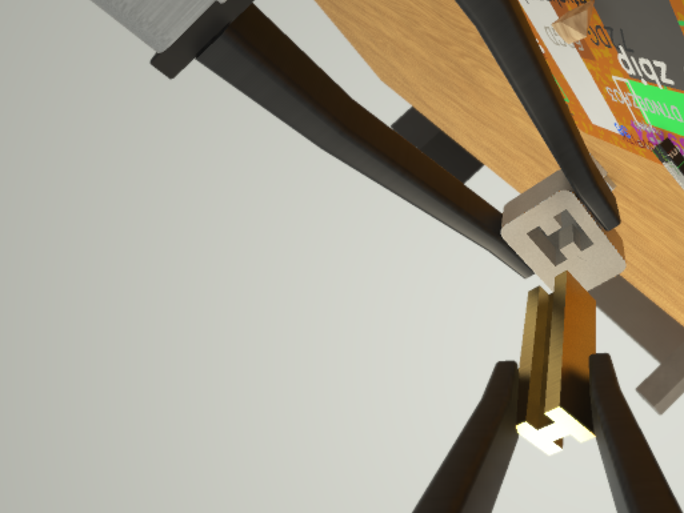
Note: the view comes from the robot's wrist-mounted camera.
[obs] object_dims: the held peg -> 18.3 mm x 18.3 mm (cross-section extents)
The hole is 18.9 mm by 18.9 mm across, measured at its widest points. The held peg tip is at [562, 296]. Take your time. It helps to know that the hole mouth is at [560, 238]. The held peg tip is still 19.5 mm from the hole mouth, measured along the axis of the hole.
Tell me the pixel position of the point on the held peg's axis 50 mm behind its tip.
[556, 399]

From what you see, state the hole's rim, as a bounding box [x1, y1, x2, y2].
[529, 210, 591, 265]

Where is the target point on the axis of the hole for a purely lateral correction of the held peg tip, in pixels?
[561, 269]

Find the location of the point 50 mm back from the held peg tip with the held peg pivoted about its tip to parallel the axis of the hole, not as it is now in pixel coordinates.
[563, 395]

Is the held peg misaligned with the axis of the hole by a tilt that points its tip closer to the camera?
yes

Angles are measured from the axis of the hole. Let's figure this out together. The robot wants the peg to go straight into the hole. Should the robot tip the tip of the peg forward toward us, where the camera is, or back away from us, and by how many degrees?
Back away from us, 2.3 degrees.

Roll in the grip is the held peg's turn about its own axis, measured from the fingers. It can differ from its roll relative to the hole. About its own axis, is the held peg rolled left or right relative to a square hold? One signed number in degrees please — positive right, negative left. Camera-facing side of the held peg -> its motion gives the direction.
-31.4

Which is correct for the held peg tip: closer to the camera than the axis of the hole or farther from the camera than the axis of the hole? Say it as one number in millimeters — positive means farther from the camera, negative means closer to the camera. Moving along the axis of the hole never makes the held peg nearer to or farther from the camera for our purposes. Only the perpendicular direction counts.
+12.7

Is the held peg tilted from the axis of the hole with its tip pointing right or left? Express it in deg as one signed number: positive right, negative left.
+2.9
